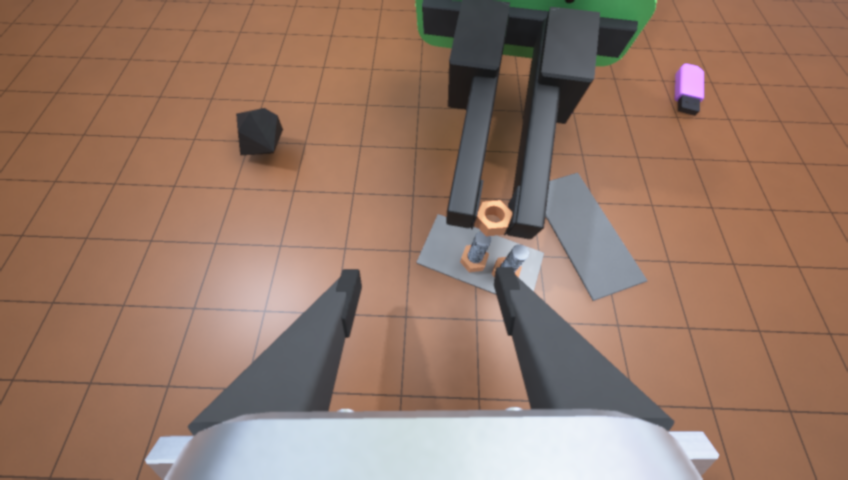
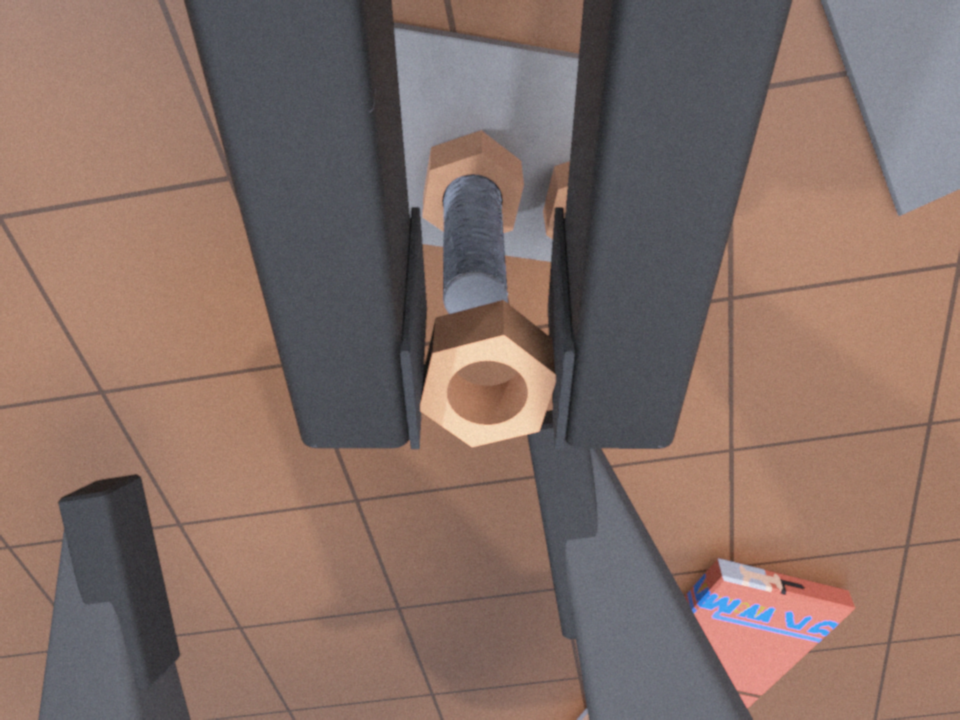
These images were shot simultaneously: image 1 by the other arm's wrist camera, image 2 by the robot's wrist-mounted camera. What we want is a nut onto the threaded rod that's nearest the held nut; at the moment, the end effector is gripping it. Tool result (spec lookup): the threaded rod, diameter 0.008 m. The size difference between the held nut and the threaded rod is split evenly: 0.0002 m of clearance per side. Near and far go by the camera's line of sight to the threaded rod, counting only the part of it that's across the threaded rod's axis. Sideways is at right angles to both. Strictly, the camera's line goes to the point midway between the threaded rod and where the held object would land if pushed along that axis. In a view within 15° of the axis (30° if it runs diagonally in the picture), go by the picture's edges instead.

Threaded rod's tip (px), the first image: (483, 238)
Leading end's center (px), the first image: (491, 222)
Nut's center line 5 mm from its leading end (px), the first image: (493, 216)
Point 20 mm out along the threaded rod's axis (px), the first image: (492, 217)
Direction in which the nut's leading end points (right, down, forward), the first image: [-0.01, 0.49, 0.87]
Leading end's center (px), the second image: (487, 354)
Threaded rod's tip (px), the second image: (475, 300)
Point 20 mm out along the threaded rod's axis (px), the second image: (479, 417)
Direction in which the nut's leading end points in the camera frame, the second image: [0.01, -0.59, 0.81]
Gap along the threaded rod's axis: 12.2 mm
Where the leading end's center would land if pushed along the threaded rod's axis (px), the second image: (484, 287)
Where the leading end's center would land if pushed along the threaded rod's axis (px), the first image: (486, 235)

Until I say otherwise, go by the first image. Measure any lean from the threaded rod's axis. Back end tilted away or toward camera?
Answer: away

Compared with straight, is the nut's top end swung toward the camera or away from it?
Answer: The top end is swung away from the camera.

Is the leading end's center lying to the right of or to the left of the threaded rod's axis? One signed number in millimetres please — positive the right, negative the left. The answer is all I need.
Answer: 0.6

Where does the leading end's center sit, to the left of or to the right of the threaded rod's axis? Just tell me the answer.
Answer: Right

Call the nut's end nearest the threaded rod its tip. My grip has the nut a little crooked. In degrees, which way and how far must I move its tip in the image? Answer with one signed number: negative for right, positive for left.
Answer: 2.7°

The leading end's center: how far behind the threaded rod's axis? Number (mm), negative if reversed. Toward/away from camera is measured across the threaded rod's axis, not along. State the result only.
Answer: 2.0

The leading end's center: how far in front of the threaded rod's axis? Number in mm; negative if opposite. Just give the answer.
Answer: -2.0

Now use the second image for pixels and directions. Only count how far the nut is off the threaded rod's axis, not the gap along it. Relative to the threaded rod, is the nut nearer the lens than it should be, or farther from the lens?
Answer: Nearer
